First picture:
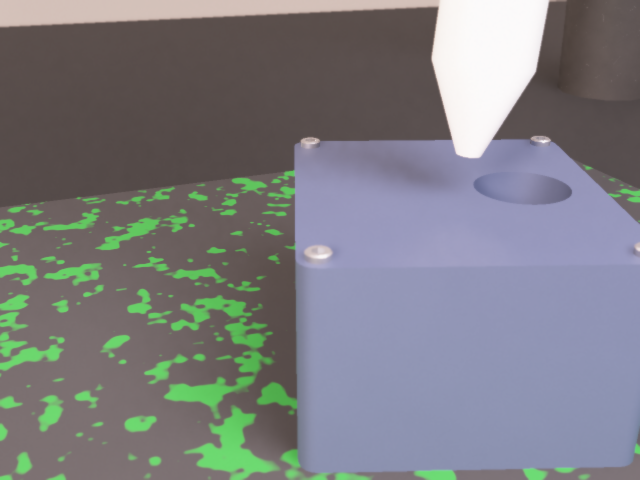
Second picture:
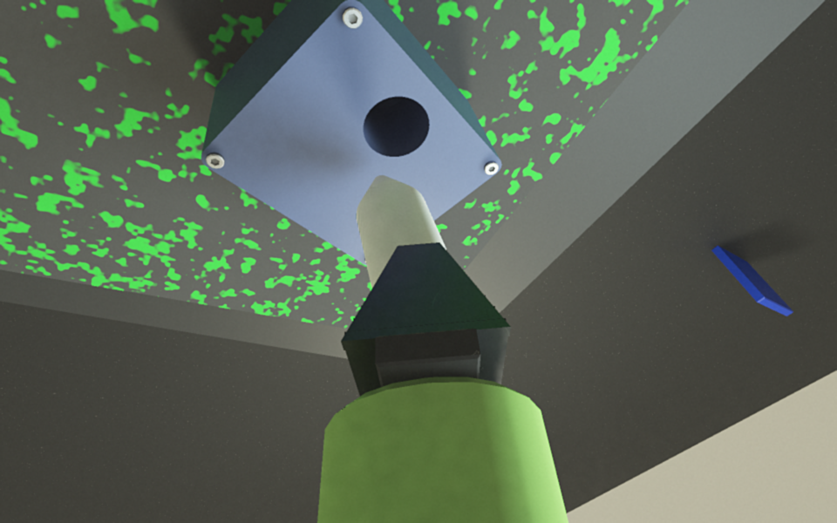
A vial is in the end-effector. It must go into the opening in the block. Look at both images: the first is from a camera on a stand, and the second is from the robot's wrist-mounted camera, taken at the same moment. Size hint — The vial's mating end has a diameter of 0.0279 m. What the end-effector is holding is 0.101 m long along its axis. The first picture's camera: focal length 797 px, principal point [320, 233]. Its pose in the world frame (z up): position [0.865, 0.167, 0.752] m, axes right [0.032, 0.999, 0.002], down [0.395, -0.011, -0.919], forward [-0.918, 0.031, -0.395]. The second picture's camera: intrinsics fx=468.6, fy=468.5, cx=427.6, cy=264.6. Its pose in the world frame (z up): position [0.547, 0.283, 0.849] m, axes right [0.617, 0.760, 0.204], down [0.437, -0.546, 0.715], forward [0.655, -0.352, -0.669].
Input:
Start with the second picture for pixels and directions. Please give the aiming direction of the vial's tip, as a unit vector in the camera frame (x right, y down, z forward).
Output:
[-0.24, -0.63, 0.74]
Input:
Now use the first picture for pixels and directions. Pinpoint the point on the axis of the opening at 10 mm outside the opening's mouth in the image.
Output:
[525, 155]
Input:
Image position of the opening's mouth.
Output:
[522, 187]
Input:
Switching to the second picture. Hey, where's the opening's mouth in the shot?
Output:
[396, 128]
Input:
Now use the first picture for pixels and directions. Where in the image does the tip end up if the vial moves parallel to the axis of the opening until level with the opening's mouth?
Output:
[465, 196]
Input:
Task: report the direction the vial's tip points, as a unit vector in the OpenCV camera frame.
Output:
[-0.10, 0.94, 0.33]
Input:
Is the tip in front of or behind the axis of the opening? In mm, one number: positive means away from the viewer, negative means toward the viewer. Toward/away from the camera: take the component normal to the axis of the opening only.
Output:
-12
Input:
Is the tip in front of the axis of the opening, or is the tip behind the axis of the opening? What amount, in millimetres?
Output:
in front, 12 mm
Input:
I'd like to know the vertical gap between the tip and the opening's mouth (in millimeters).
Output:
13 mm
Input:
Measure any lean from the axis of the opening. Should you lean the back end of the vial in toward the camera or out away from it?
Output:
toward
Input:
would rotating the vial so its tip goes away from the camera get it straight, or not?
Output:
yes
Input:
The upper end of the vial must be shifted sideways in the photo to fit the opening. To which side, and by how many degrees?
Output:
Left, 4°
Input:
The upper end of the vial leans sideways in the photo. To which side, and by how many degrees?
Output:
Right, 4°
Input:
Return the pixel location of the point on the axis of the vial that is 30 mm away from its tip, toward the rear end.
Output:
[486, 46]
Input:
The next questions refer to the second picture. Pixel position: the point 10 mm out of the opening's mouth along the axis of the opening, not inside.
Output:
[400, 140]
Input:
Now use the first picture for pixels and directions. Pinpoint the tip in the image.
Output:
[468, 154]
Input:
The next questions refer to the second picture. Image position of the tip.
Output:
[381, 182]
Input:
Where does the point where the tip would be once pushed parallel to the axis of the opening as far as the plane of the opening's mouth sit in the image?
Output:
[377, 165]
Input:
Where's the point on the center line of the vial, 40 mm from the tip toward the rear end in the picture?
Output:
[399, 236]
